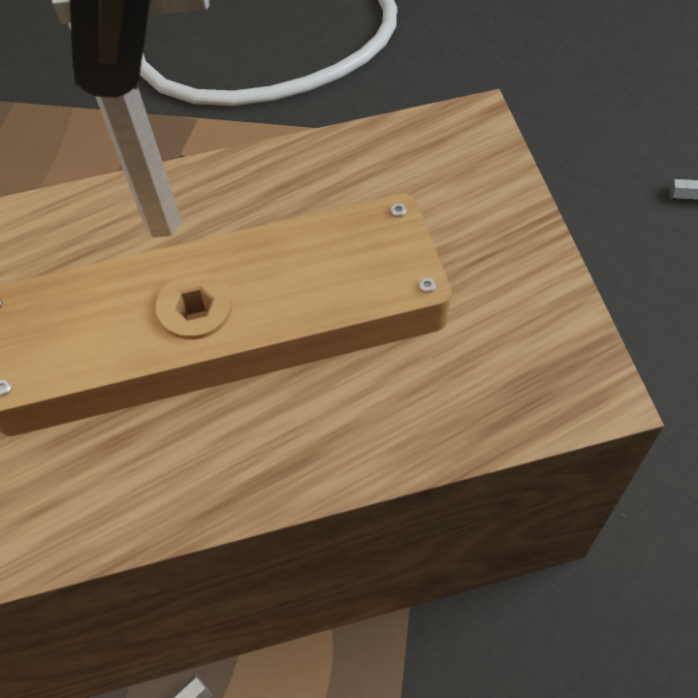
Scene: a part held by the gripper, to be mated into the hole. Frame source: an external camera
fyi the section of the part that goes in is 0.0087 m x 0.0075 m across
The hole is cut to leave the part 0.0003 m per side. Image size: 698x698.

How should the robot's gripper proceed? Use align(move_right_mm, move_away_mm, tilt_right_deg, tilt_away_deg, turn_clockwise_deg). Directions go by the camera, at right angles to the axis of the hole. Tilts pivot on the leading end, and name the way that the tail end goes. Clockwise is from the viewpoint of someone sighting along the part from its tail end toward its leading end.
align(1.6, -7.9, 2, -4, -12)
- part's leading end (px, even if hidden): (163, 225)
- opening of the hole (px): (193, 303)
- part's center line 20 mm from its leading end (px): (141, 163)
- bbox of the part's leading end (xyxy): [148, 214, 179, 237]
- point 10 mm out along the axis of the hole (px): (186, 280)
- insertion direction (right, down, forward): [0.01, 0.51, 0.86]
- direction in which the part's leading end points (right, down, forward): [0.07, 0.55, 0.83]
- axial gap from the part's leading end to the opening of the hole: 21.8 mm
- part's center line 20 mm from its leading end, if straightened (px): (146, 167)
